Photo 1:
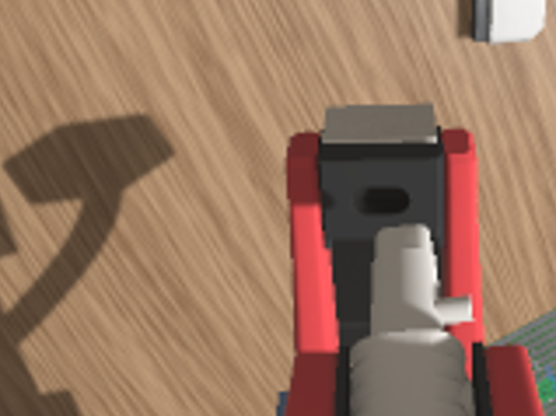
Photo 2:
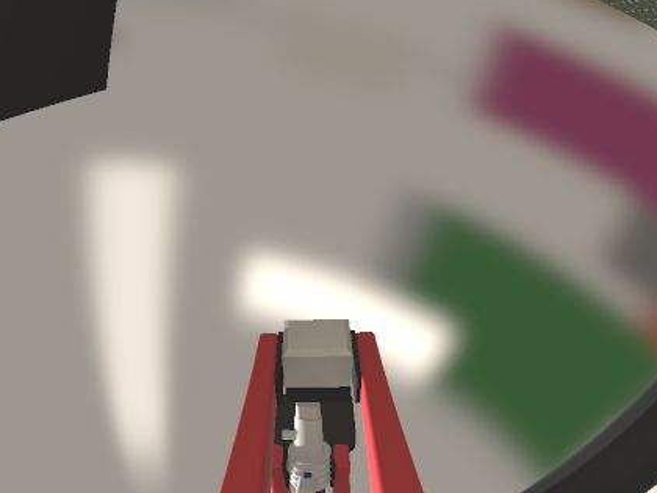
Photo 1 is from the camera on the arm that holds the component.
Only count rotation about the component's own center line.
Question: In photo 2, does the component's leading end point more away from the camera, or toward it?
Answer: toward
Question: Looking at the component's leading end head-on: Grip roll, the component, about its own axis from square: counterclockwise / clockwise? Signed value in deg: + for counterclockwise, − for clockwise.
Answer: -7
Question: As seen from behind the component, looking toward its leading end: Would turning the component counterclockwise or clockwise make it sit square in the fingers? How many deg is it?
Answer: 7° clockwise
